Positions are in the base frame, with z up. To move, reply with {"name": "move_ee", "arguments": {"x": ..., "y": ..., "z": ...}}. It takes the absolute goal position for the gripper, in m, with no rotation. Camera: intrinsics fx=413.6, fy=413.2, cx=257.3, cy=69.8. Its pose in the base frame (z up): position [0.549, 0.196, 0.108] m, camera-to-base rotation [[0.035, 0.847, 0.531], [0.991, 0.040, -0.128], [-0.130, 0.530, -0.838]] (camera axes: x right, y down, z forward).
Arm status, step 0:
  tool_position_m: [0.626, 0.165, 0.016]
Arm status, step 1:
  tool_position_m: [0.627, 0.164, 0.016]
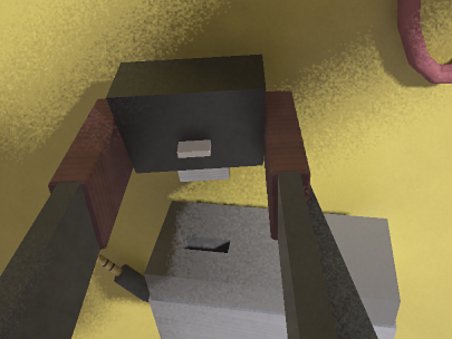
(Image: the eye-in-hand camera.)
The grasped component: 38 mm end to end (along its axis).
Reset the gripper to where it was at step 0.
{"name": "move_ee", "arguments": {"x": 0.626, "y": 0.165, "z": 0.016}}
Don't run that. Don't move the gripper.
{"name": "move_ee", "arguments": {"x": 0.627, "y": 0.164, "z": 0.016}}
